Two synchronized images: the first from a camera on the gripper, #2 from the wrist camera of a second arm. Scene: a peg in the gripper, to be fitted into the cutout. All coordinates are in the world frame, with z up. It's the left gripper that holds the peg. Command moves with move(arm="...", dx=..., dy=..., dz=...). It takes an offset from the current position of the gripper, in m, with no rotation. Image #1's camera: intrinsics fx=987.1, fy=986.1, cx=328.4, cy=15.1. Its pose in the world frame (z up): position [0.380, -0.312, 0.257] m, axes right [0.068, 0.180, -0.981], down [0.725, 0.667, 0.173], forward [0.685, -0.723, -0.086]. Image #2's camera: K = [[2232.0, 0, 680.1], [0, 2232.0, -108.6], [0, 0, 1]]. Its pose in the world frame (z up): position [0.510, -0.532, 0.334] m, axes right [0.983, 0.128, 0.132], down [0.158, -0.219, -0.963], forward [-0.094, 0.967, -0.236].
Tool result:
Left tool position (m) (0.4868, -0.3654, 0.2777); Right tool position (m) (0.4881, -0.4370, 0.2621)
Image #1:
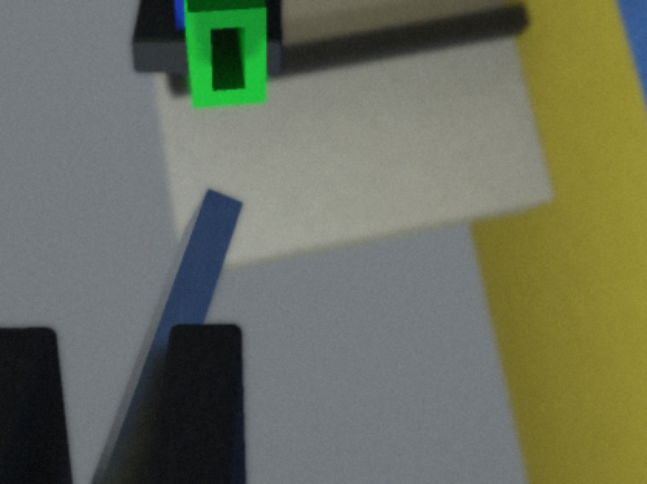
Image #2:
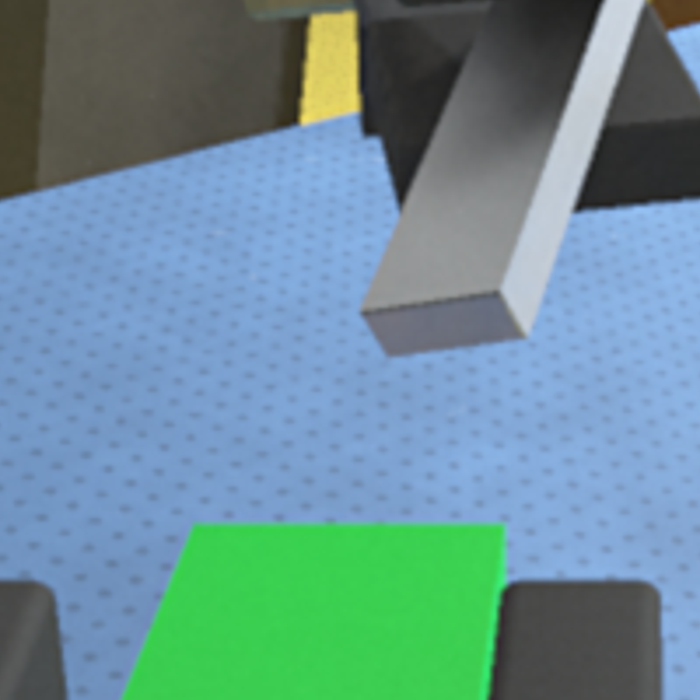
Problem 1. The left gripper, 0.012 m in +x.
move(arm="left", dx=0.0120, dy=0.0000, dz=0.0000)
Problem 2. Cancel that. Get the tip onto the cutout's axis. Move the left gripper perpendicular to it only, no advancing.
move(arm="left", dx=-0.0017, dy=-0.0002, dz=-0.0047)
